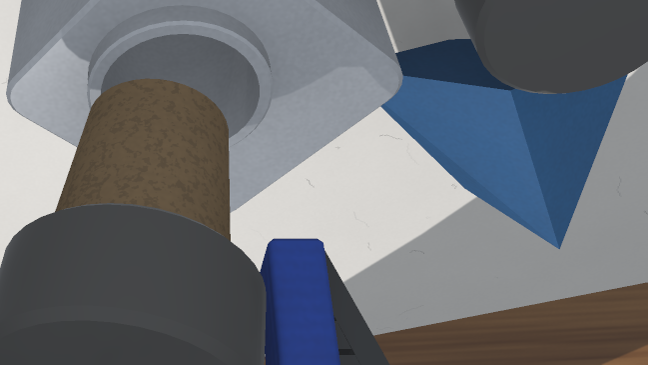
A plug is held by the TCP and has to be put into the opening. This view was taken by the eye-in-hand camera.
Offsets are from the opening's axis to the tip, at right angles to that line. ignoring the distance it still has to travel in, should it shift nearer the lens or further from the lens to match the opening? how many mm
further from the lens, 0.8 mm
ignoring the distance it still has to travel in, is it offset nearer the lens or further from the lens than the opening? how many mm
nearer the lens, 0.8 mm
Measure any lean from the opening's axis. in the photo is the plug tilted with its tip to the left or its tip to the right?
right
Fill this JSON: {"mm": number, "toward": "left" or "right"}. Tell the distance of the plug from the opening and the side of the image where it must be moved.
{"mm": 3.3, "toward": "right"}
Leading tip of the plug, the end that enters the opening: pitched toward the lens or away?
Toward the lens
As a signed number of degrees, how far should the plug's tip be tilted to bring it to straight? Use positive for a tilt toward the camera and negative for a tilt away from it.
-2°
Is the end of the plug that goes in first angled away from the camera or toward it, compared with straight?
toward
